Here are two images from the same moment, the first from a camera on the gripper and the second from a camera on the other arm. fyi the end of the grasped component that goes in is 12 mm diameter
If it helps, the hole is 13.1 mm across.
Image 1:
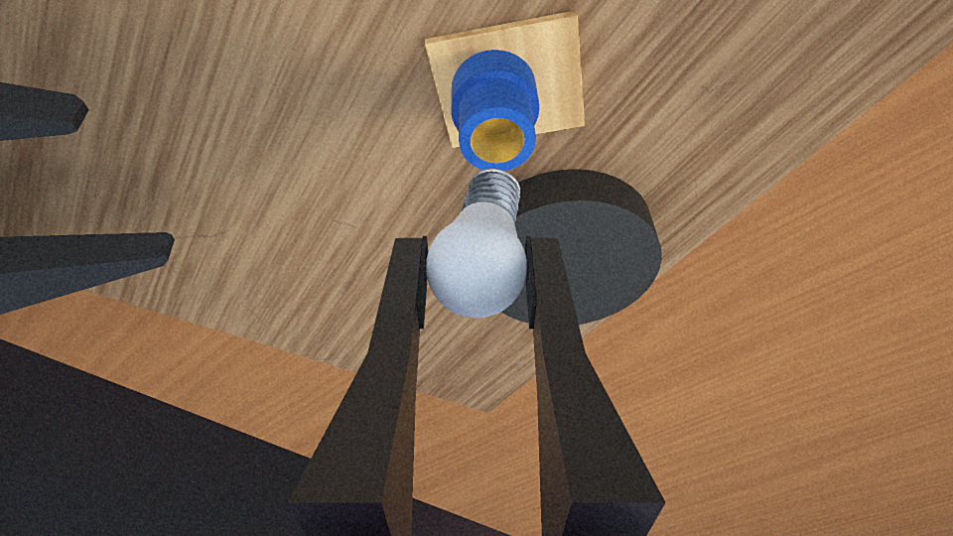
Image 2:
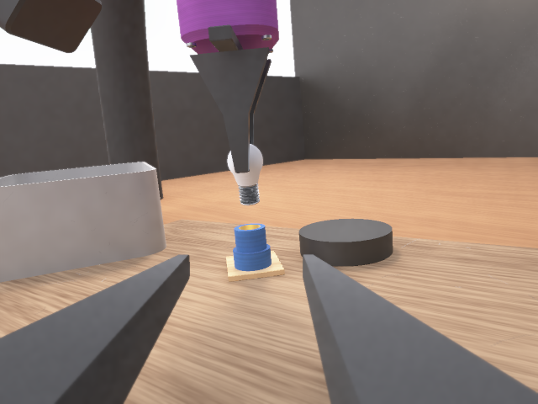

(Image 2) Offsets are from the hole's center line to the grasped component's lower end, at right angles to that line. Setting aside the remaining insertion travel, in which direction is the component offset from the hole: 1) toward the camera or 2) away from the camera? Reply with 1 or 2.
1

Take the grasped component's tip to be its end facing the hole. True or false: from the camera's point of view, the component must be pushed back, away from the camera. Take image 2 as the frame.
True

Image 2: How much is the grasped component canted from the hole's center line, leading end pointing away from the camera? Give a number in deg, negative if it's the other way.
+10.8

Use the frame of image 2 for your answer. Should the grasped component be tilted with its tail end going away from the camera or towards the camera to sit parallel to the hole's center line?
away

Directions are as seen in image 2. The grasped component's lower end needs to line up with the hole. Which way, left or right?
left

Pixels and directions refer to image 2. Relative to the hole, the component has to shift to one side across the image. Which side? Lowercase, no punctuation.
left
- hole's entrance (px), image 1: (497, 141)
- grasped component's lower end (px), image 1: (495, 188)
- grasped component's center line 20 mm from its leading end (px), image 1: (480, 250)
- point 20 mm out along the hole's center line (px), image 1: (501, 195)
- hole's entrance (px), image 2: (249, 227)
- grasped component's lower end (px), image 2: (250, 202)
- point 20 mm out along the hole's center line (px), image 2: (246, 194)
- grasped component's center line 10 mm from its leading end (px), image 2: (248, 186)
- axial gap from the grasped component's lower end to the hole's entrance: 15.3 mm
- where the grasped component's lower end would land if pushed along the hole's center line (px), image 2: (252, 227)
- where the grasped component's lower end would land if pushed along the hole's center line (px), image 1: (492, 147)

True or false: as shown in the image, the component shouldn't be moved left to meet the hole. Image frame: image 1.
True

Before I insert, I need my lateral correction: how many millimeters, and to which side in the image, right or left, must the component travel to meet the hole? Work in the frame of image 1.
1.3 mm, right
